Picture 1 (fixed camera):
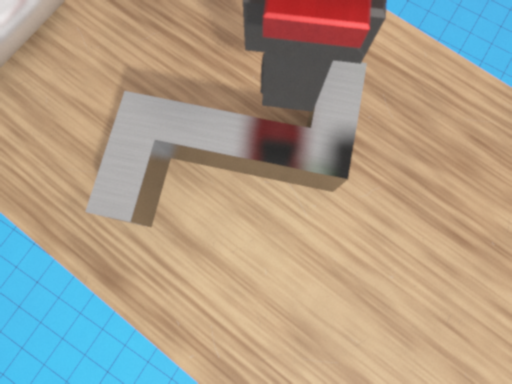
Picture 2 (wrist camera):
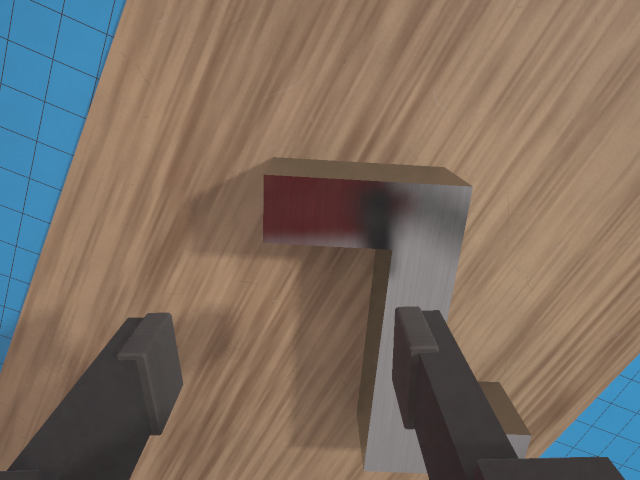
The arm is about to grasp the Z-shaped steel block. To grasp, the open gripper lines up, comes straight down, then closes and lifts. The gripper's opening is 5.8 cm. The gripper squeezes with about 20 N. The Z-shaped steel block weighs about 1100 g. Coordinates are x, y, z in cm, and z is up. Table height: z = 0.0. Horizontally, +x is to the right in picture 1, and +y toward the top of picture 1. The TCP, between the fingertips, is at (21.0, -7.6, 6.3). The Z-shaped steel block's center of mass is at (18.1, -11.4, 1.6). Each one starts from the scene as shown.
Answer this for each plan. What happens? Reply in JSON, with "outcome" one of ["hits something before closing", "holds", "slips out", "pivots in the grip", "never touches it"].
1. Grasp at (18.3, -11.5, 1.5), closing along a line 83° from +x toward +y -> {"outcome": "holds"}
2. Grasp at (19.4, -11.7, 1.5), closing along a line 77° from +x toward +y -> {"outcome": "holds"}
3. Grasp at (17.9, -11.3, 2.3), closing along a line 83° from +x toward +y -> {"outcome": "holds"}
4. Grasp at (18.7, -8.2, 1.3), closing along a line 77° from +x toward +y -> {"outcome": "hits something before closing"}
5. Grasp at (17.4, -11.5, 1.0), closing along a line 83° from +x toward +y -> {"outcome": "holds"}
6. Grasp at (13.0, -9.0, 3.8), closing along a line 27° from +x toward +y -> {"outcome": "never touches it"}
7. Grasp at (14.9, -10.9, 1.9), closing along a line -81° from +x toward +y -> {"outcome": "pivots in the grip"}
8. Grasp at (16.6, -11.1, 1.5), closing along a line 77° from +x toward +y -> {"outcome": "holds"}
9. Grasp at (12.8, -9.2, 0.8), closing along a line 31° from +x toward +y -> {"outcome": "slips out"}
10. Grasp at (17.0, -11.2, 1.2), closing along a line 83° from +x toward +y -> {"outcome": "holds"}
